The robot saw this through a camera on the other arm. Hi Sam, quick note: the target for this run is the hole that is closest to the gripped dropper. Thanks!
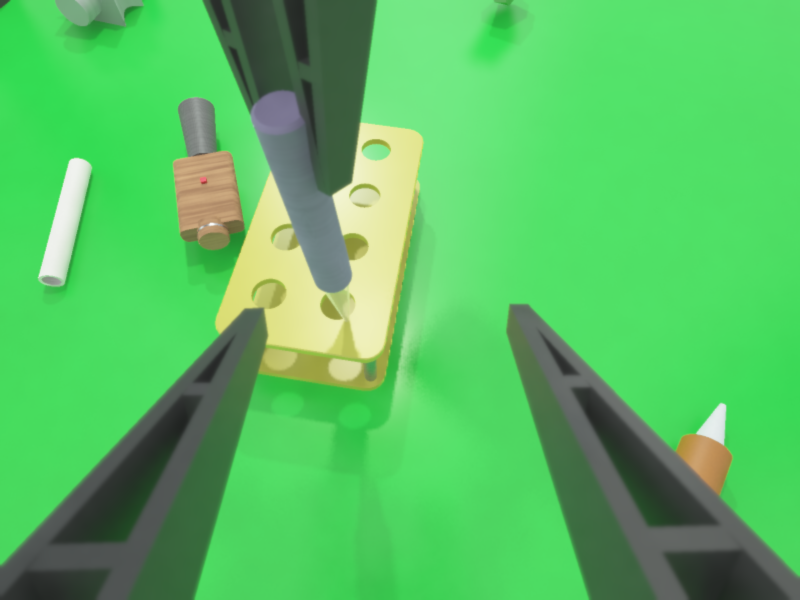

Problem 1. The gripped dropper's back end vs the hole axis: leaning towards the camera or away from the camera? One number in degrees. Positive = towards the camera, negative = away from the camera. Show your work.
Lower end at (346, 319)
50 mm back along its center line: (321, 239)
If it were straight, that would be at (334, 236)
The difference has a component of 0.1 px towards the camera
At about 3.05 px/mm, that's 0.1 / 3.05 = 0.0 mm
Its back end leans asin(0.0 / 50) = 0° that way
So: 0
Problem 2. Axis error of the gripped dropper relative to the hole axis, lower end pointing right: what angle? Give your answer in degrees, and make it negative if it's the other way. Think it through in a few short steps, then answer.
Lower end at (346, 319)
50 mm back along its center line: (321, 239)
If it were straight, that would be at (334, 236)
The difference has a component of 13.5 px left
At about 3.75 px/mm, that's 13.5 / 3.75 = 3.6 mm
Its back end leans asin(3.6 / 50) = 4° that way, so its lower end points right
So: 4
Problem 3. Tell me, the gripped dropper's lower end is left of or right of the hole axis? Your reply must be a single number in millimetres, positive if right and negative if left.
2.3
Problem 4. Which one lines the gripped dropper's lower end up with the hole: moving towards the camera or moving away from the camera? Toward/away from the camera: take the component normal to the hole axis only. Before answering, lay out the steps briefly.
Lower end at (346, 319), hole at (337, 304)
Gap along the axis ≈ 0.2 mm
Pushed straight in, it lands at (346, 319)
Its miss has a component of 16.8 px towards the camera
Scale that way ≈ 2.49 px/mm
Offset = 16.8 / 2.49 = 6.7 mm
So: away
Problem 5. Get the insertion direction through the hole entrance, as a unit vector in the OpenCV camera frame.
[-0.03, 0.48, 0.88]
